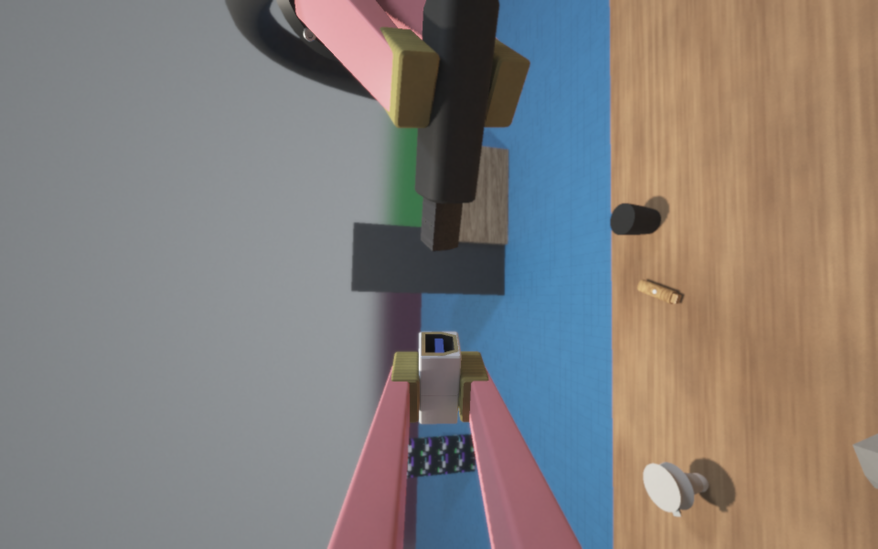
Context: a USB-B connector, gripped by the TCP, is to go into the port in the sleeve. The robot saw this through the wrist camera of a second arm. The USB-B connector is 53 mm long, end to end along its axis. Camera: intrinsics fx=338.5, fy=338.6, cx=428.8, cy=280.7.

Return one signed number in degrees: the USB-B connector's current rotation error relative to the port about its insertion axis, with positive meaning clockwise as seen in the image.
-20.8
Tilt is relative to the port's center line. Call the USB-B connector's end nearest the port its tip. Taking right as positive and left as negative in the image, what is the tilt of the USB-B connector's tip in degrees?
-3.4°
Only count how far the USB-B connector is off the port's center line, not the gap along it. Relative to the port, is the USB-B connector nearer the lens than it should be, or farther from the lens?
Farther
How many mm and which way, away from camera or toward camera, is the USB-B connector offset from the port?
4.7 mm away from the camera.
